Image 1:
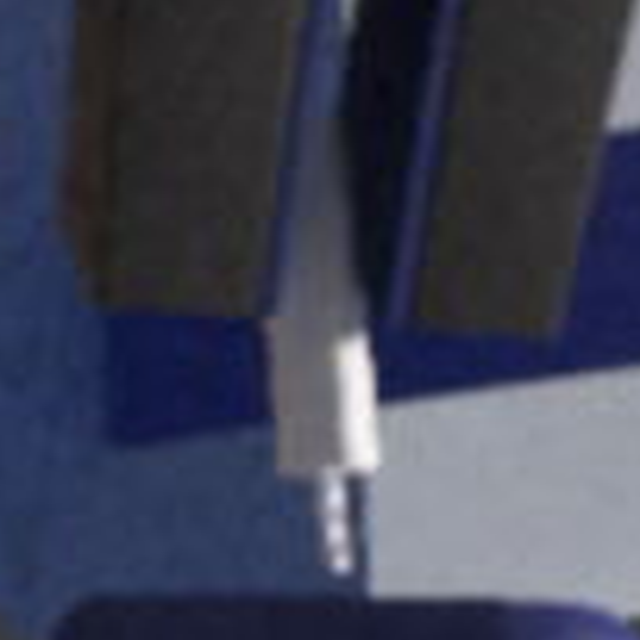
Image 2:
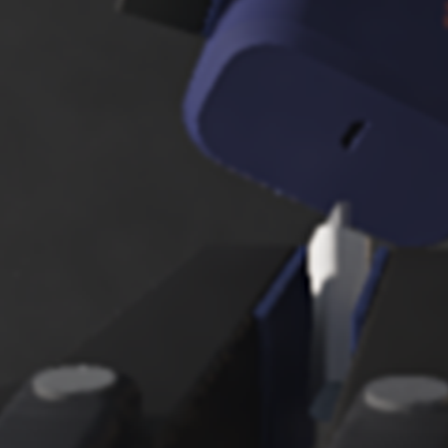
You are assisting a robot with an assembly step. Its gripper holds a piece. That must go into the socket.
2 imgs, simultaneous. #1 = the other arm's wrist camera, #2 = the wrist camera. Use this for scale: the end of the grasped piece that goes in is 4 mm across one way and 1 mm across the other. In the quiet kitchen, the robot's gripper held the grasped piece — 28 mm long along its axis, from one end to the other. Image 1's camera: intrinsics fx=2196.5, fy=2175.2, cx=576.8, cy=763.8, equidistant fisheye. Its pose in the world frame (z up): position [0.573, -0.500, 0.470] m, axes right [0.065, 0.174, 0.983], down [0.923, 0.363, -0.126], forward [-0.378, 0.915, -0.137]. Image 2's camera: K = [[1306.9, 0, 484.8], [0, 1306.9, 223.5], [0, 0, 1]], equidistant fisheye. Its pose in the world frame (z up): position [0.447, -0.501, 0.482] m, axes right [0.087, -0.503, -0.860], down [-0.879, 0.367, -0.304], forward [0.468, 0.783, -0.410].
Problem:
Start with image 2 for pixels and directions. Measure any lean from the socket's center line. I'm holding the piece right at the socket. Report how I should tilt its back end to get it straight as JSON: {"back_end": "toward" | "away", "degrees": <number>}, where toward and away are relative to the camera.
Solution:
{"back_end": "away", "degrees": 5}

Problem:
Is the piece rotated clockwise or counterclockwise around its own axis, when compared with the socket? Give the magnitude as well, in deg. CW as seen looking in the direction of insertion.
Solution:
Can't tell exactly from this view: probably between 5° clockwise and 25° counterclockwise. I'd look again from closer, or from another side.

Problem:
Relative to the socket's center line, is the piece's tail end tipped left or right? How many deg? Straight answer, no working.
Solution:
Right, 8°

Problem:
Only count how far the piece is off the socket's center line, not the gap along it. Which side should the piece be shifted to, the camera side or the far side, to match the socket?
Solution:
The camera side, 8.4 mm.

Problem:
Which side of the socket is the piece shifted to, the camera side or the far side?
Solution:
The far side, 8.4 mm.
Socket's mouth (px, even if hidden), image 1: (345, 606)
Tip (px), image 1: (338, 570)
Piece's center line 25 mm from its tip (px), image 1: (303, 168)
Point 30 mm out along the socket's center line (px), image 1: (374, 104)
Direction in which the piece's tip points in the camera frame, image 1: [0.09, 0.99, 0.07]
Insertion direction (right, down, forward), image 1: [-0.04, 1.00, -0.03]
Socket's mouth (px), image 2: (352, 134)
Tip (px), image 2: (337, 214)
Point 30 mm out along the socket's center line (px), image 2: (307, 343)
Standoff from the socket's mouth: 0.30 cm
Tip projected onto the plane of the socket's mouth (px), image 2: (341, 195)
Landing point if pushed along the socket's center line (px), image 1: (335, 620)

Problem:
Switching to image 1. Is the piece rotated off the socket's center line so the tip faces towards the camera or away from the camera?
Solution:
Away

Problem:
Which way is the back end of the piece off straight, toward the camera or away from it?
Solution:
Toward the camera, by 5°.

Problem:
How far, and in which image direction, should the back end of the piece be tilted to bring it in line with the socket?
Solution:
8° to the right

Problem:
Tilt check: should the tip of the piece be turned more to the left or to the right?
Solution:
left
